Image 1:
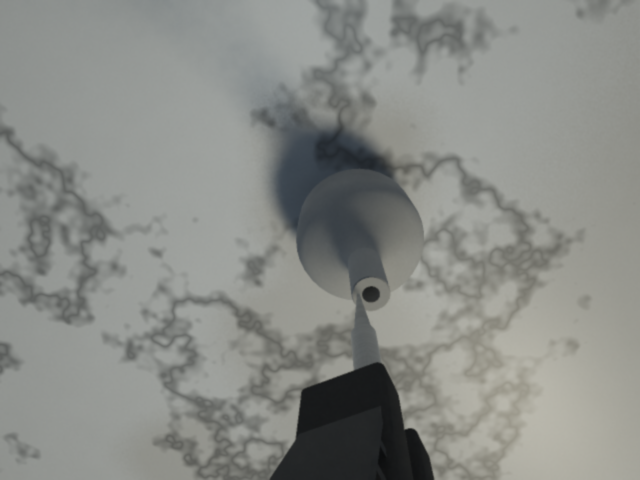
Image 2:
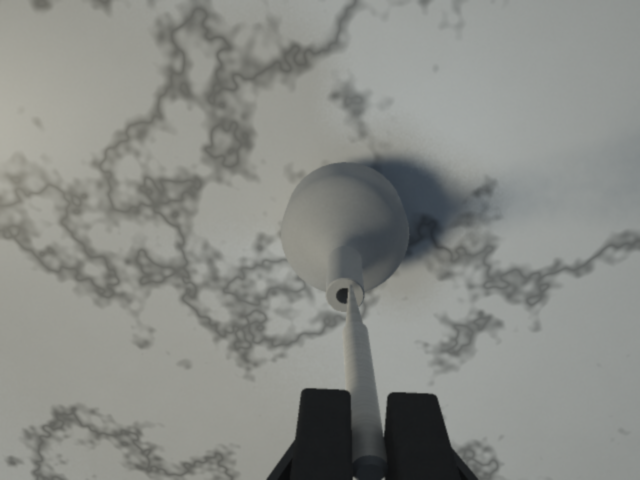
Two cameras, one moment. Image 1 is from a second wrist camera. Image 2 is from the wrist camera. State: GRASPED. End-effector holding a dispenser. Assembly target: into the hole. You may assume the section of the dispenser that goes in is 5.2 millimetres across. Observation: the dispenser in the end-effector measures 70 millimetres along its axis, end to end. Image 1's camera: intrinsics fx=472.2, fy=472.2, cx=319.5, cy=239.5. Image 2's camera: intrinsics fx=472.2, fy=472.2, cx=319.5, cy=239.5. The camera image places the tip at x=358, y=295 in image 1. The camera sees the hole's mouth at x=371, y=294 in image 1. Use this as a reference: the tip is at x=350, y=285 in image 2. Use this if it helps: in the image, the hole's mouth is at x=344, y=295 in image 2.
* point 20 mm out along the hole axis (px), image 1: x=377, y=326
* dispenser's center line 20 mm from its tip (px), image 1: x=362, y=324
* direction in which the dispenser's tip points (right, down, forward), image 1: [0.02, -0.30, 0.95]
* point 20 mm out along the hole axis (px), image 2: x=345, y=331
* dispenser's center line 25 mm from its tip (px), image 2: x=355, y=330
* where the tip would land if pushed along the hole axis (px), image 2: x=350, y=285
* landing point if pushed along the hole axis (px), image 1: x=358, y=294

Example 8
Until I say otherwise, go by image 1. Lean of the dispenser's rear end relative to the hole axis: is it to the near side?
yes

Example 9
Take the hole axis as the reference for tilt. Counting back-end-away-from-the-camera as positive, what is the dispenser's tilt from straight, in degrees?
-2 degrees

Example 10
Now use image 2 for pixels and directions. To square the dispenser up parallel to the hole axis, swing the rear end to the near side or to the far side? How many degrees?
0 deg
